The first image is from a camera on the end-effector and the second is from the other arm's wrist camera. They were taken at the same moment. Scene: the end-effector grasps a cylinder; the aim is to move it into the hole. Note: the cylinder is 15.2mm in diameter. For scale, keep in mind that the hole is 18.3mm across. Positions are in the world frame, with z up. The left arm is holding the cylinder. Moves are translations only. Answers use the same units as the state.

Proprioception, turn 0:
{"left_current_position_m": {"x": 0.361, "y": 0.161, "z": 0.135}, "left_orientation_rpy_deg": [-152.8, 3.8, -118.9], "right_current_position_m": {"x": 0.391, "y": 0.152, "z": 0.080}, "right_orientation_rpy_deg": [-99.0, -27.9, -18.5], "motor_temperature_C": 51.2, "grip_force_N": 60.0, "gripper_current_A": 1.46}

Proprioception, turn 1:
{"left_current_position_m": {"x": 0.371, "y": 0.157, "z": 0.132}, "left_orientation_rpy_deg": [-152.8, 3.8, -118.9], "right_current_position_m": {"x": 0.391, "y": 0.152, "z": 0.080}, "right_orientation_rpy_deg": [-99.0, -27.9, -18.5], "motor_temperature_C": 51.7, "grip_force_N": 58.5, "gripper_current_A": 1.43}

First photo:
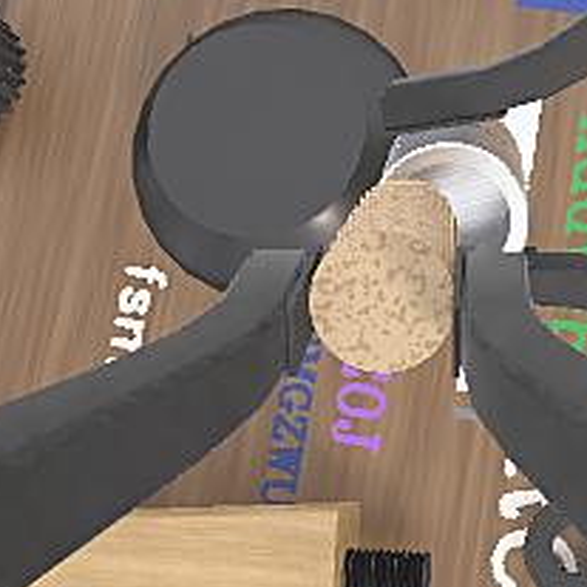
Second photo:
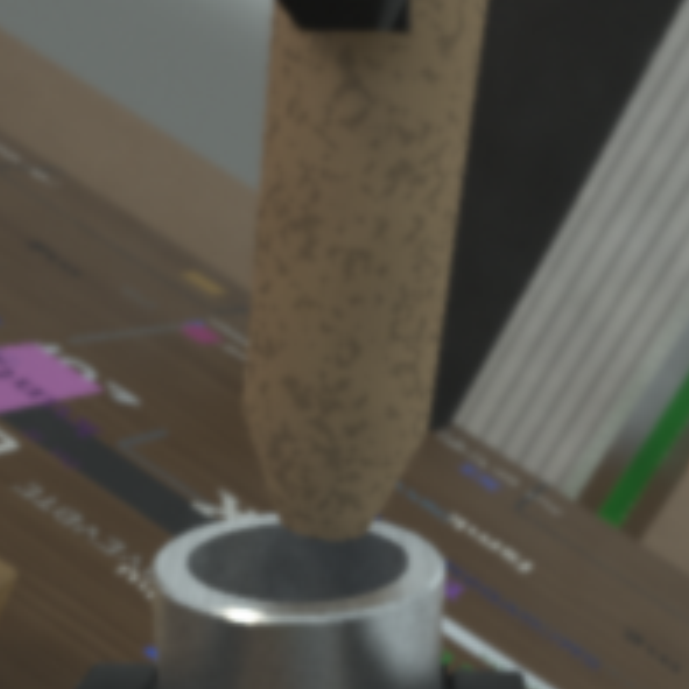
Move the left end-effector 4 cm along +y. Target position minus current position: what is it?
{"x": 0.000, "y": 0.040, "z": 0.000}
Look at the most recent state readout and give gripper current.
1.43 A
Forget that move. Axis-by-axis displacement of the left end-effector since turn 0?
{"x": 0.010, "y": -0.004, "z": -0.003}
